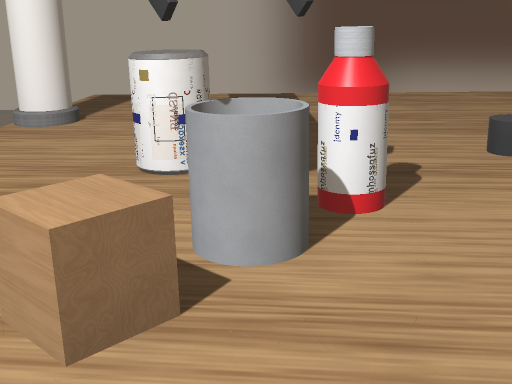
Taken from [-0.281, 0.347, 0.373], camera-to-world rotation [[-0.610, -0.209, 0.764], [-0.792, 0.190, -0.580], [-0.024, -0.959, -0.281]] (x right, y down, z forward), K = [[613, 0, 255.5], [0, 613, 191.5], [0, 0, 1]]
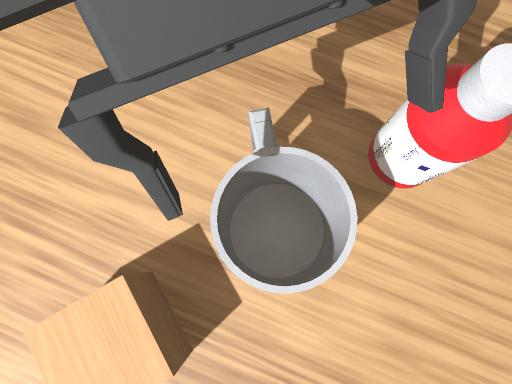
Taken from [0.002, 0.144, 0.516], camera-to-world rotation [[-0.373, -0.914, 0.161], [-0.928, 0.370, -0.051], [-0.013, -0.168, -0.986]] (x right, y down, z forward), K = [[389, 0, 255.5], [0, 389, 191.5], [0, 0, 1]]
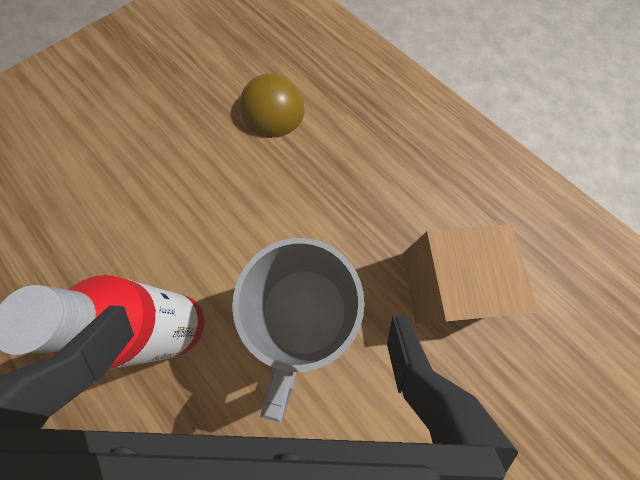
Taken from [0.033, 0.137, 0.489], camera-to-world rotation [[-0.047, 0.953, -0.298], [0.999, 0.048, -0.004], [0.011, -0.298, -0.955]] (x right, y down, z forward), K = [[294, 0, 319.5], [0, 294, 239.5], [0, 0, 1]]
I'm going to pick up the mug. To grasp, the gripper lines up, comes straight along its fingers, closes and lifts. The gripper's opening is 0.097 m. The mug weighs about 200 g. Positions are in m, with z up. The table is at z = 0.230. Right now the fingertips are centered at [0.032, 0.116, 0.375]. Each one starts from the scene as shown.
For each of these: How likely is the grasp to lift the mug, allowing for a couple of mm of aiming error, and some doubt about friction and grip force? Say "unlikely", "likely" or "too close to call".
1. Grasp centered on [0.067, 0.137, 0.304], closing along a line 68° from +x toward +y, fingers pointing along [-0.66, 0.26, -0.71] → likely
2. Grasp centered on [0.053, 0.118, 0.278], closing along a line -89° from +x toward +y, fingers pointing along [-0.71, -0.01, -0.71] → likely
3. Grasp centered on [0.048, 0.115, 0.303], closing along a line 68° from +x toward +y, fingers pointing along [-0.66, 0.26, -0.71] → likely
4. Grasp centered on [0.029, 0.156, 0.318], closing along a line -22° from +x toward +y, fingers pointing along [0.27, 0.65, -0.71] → unlikely
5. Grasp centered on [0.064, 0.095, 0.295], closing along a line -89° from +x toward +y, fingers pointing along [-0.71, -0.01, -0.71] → likely
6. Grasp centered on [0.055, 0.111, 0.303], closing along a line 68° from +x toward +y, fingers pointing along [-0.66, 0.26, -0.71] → likely
